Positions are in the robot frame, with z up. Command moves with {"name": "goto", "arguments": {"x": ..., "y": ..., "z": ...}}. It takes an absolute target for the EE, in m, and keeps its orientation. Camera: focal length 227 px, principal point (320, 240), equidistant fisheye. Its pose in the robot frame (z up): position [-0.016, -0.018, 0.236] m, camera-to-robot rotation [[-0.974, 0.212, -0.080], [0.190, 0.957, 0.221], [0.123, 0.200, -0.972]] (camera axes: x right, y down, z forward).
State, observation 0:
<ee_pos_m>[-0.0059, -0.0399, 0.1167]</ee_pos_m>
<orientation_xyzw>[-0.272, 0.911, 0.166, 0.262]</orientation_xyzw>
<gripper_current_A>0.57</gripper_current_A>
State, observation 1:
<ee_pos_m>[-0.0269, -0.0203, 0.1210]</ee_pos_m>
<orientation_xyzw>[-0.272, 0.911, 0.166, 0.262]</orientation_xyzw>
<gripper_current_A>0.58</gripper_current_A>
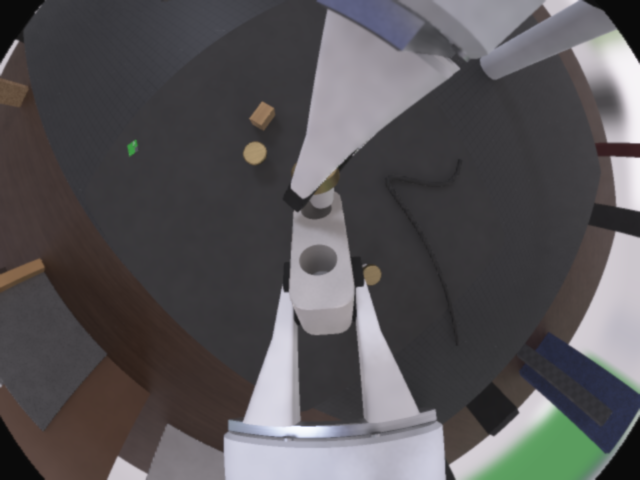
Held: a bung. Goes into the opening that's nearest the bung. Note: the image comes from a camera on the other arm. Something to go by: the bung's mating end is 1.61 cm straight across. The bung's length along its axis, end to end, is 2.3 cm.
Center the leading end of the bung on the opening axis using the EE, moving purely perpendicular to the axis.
{"name": "goto", "arguments": {"x": -0.0227, "y": -0.0186, "z": 0.1234}}
